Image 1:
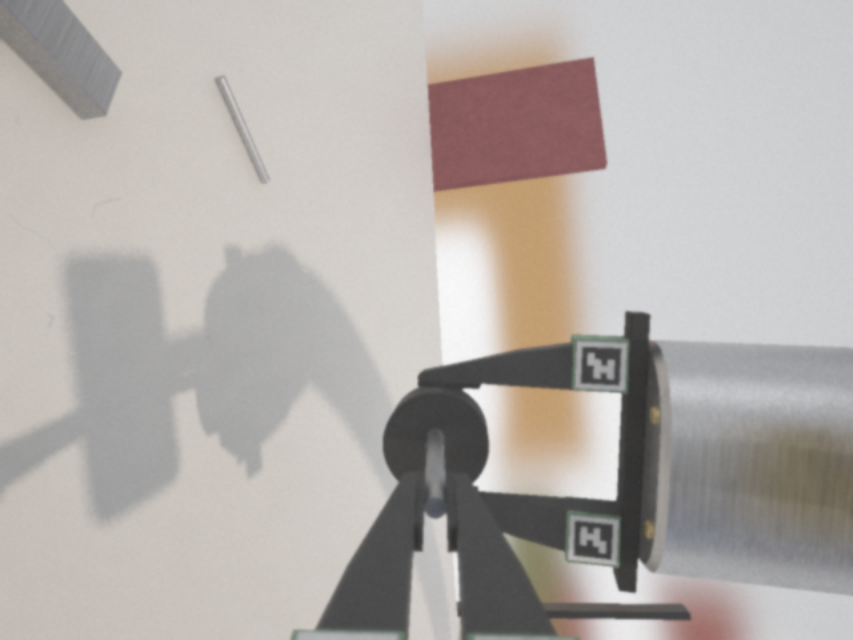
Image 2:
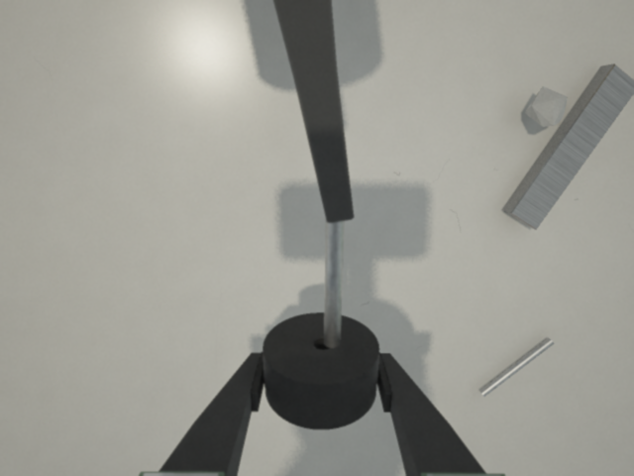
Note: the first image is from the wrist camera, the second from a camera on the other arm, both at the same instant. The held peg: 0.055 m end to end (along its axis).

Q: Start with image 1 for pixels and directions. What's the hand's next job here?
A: Swing the held peg's tail end 4° to the left, pivoting on its tip. Move the held peg 2.8 mm further from the camera. Then guide it straight in.
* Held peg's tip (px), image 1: [435, 435]
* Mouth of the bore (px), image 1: [435, 444]
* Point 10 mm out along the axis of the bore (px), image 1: [432, 454]
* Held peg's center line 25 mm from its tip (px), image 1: [435, 462]
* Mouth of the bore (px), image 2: [322, 343]
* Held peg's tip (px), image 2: [332, 342]
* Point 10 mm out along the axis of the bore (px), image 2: [323, 315]
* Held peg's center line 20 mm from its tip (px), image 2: [333, 286]
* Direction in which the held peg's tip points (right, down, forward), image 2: [0.00, 0.91, 0.42]
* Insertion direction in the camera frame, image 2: [0.00, 0.93, 0.36]
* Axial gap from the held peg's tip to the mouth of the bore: 0.3 mm
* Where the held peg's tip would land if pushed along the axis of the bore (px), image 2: [332, 343]
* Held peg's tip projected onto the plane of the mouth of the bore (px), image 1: [435, 435]
